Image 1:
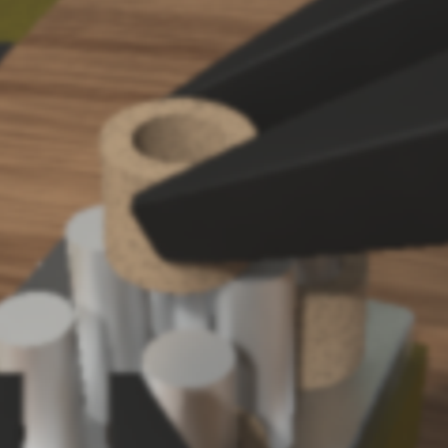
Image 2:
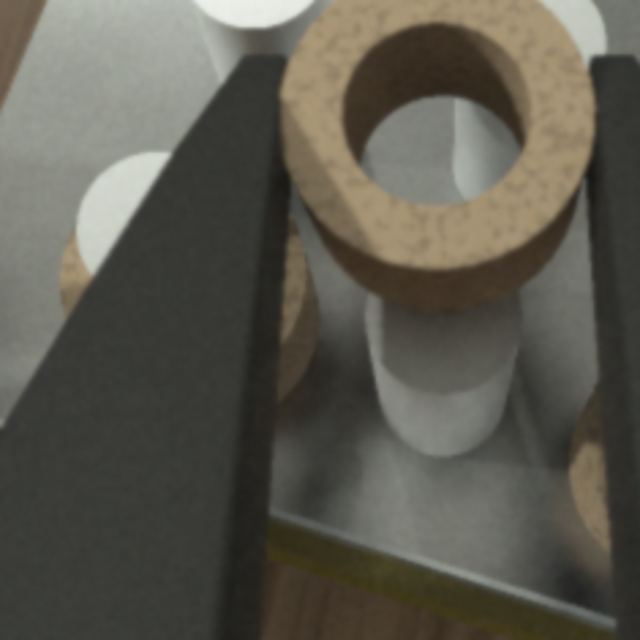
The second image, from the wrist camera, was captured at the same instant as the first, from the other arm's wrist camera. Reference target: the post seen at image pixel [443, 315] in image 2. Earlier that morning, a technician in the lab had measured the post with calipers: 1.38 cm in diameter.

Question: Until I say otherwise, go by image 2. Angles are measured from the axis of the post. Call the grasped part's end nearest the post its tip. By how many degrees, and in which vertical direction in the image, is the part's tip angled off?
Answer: 3° up
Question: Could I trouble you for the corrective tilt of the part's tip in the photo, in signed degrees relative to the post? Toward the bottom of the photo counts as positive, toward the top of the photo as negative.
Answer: +3°
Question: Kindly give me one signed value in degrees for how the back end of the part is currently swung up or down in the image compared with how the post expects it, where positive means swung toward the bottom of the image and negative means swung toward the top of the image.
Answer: +3°
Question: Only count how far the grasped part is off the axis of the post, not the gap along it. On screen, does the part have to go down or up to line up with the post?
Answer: Down
